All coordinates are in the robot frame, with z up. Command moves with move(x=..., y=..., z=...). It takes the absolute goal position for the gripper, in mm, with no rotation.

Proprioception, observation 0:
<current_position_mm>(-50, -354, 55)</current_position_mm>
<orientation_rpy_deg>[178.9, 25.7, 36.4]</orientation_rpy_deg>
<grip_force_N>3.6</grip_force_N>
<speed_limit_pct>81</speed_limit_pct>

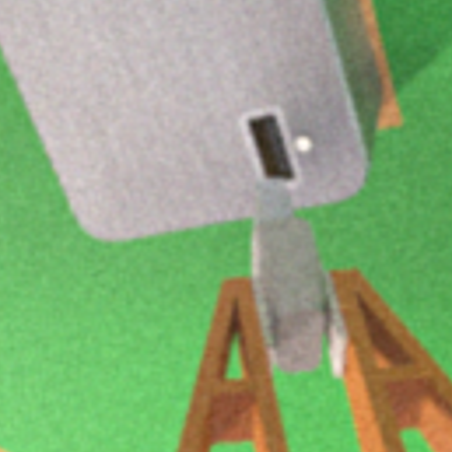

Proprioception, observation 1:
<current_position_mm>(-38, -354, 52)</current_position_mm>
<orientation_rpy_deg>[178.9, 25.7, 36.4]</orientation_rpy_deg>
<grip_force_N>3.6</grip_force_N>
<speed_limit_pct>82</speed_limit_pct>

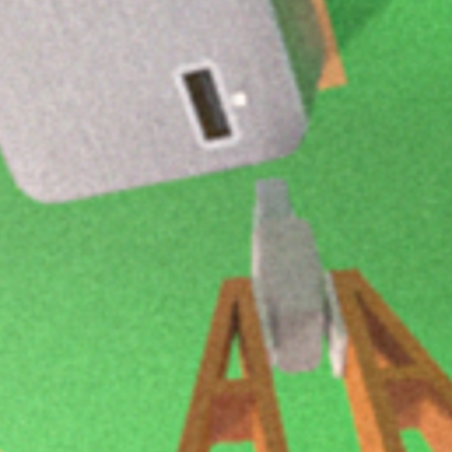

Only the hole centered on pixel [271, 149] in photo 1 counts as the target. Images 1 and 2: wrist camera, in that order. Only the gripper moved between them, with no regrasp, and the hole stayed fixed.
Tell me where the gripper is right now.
(-38, -354, 52)
